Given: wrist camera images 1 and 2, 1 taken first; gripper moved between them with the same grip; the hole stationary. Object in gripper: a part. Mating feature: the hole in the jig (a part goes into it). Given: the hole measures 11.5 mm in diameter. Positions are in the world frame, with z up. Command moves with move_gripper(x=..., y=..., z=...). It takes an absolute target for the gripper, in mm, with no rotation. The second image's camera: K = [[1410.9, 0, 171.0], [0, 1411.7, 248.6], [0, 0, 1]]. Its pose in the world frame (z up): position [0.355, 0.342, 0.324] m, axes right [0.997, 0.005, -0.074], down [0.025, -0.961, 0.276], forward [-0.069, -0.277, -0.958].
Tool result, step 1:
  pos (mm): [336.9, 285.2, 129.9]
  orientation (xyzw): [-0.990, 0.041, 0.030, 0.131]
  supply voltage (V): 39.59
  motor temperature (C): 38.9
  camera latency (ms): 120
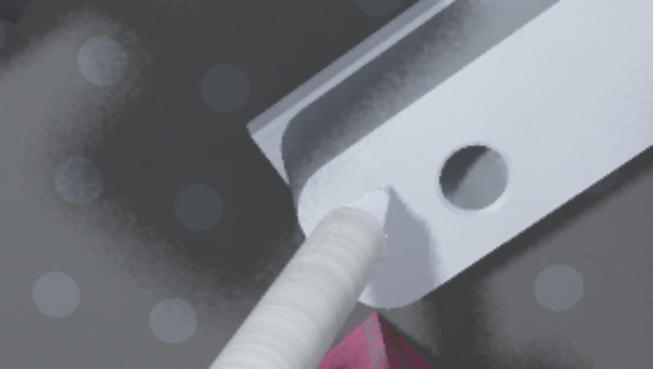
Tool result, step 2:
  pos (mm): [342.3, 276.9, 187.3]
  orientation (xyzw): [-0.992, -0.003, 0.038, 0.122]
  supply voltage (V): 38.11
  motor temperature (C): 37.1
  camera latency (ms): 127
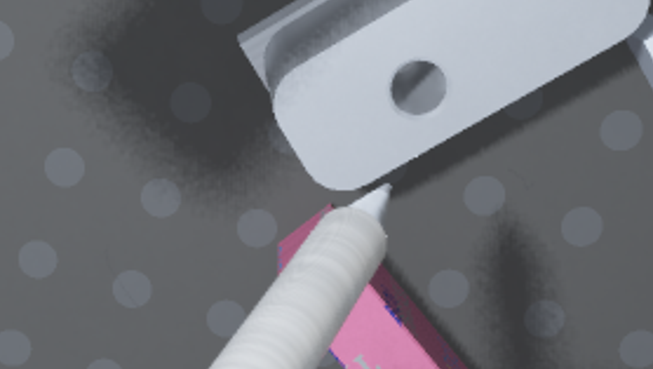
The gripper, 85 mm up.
move_gripper(x=342.3, y=276.9, z=272.3)
